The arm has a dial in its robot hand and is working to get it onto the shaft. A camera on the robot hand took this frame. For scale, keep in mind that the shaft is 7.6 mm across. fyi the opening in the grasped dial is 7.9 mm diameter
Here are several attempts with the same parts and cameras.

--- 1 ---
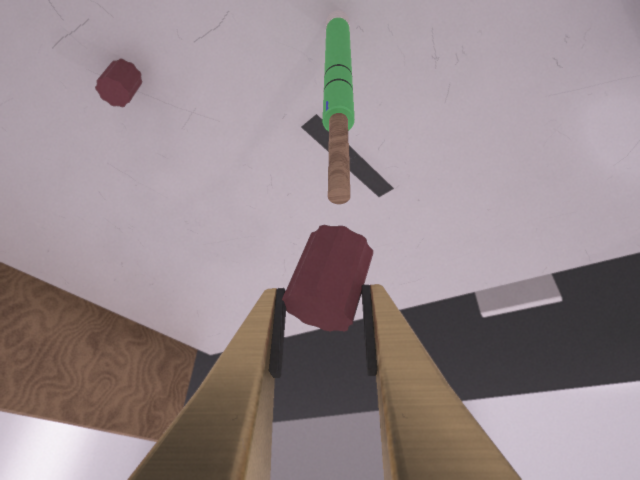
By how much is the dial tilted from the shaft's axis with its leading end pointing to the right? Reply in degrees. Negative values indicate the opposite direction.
17
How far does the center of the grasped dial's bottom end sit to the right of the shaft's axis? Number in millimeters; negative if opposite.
0.6
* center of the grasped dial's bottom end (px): (341, 245)
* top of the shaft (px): (339, 196)
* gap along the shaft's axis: 19.1 mm

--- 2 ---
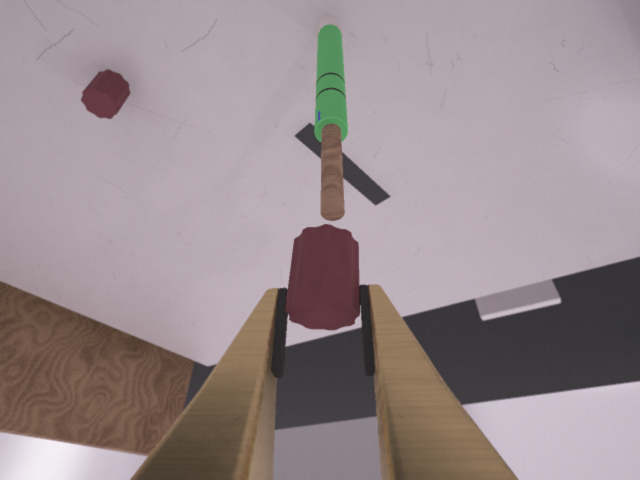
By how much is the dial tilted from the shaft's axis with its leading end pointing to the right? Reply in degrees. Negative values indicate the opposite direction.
2
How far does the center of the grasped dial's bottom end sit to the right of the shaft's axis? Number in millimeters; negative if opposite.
-2.1
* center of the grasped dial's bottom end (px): (326, 244)
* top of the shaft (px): (332, 212)
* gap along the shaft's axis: 9.5 mm

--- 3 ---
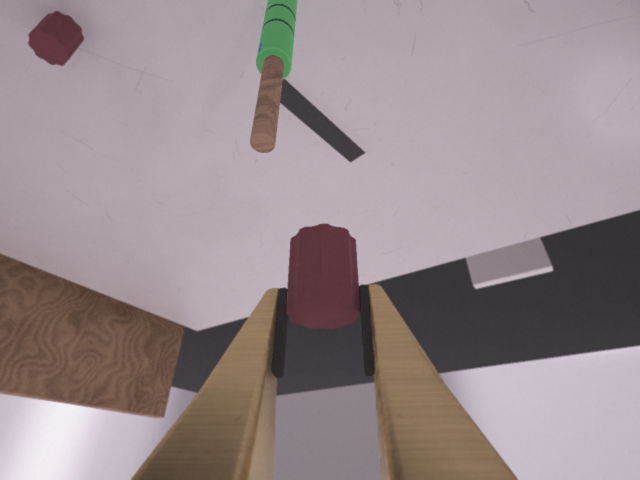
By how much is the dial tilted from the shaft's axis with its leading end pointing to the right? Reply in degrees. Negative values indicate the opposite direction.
0
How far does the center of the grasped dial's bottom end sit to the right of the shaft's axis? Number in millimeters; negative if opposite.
20.0
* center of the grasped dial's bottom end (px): (323, 242)
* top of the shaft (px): (262, 143)
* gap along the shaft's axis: 23.9 mm
